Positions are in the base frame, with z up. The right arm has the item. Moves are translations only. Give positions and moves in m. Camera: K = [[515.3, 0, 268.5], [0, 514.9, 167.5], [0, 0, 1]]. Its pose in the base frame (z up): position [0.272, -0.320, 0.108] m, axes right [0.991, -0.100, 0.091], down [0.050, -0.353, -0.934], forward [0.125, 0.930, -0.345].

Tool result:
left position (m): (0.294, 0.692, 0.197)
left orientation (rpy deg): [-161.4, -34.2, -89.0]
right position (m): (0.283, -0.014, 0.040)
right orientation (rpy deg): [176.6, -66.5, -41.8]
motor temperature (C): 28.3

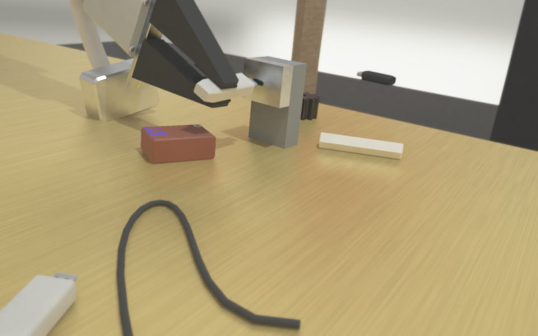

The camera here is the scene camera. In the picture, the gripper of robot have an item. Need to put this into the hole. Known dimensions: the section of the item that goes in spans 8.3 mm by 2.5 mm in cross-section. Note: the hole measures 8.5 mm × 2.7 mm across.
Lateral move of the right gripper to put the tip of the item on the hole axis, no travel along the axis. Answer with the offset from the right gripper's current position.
(0.001, -0.001, 0.000)
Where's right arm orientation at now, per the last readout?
[176.6, -66.5, -41.8]
